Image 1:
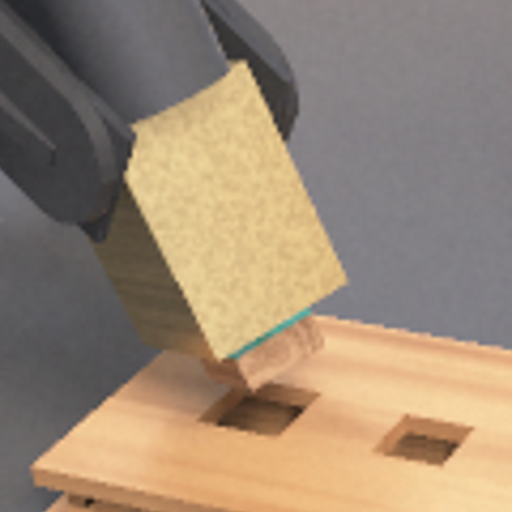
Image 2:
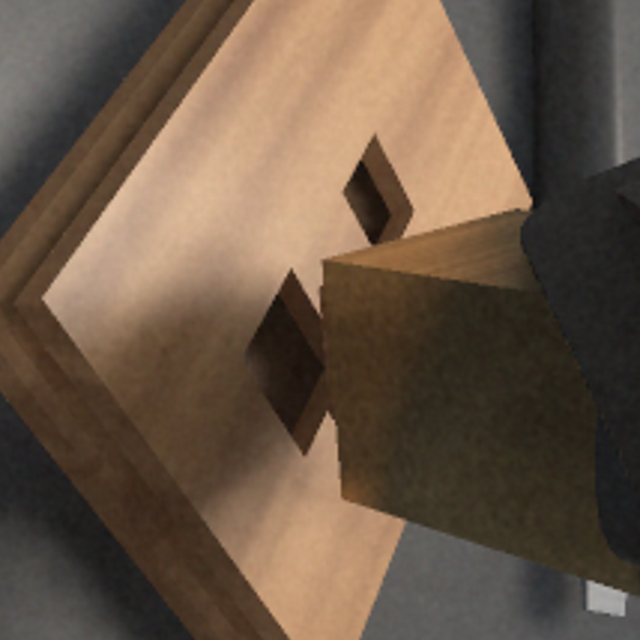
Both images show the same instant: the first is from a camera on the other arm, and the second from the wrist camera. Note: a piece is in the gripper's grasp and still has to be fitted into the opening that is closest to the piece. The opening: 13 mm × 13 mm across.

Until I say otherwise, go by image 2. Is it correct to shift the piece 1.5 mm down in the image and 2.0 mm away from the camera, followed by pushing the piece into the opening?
Not yet. That move goes the wrong way. Tilt the piece's tail end 14° up in the image and 16° away from the camera, pivoting on its tip. Roll it 29° counterclockwise, as seen from its tail end. Move the piece 1.5 mm down in the image and 2.0 mm towards the camera. Then slide it straight in.
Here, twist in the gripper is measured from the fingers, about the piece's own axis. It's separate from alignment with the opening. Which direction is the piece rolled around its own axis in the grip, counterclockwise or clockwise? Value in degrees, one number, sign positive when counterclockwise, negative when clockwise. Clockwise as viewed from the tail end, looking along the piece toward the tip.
-16
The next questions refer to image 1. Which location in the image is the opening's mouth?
[260, 407]
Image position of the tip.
[269, 364]
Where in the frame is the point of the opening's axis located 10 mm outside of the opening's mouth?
[251, 344]
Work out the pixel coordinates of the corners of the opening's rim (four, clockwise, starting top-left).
[195, 421], [242, 377], [323, 392], [278, 438]
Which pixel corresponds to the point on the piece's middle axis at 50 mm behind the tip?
[98, 20]
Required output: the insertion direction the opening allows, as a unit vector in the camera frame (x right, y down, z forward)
[0.02, 0.80, 0.60]
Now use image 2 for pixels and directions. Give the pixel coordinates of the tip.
[371, 336]
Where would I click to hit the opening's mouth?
[298, 362]
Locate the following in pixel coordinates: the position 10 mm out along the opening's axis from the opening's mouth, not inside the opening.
[388, 350]
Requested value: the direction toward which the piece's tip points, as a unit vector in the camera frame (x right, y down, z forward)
[-0.68, -0.16, 0.72]
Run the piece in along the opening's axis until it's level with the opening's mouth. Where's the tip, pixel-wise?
[307, 345]
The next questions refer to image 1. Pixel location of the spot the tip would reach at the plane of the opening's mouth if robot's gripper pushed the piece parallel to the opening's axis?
[275, 410]
